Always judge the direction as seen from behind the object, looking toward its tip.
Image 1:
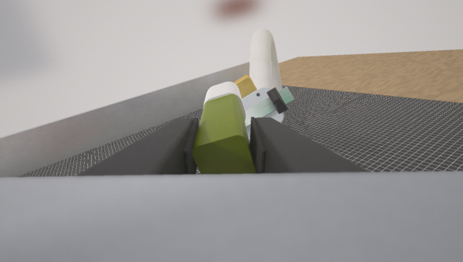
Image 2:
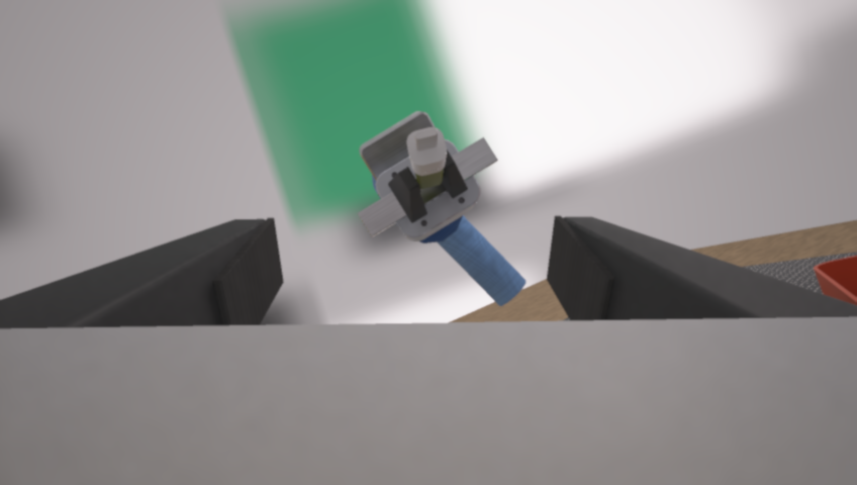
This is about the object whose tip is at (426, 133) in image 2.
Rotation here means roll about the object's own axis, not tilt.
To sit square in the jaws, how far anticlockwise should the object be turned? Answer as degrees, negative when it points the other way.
-17

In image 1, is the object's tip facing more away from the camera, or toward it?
away

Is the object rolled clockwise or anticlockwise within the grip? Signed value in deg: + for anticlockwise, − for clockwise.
17
